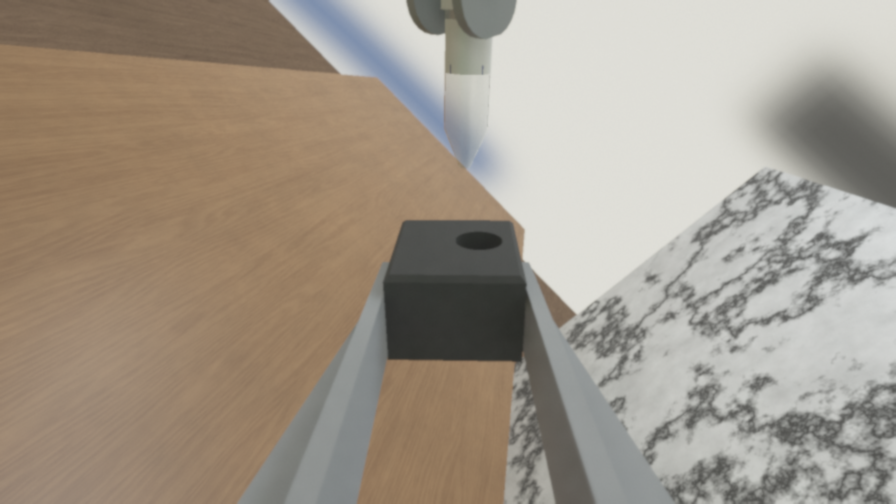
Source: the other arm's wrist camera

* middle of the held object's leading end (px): [464, 166]
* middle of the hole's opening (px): [478, 240]
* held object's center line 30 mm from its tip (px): [468, 47]
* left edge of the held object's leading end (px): [459, 166]
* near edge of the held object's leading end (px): [464, 168]
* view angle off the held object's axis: 74 degrees
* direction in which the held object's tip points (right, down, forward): [-0.02, 0.91, 0.42]
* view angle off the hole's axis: 67 degrees
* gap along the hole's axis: 19.8 mm
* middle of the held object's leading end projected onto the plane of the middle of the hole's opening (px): [464, 234]
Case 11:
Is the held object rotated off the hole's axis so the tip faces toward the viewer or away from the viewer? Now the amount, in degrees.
away, 1 degree
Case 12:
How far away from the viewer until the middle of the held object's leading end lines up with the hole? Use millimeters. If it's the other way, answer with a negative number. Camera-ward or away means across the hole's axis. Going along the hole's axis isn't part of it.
-3.9
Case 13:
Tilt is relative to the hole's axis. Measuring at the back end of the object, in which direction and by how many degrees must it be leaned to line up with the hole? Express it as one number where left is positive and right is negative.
+2°
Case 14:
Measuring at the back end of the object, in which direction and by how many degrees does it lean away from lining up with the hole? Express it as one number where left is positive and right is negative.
-2°
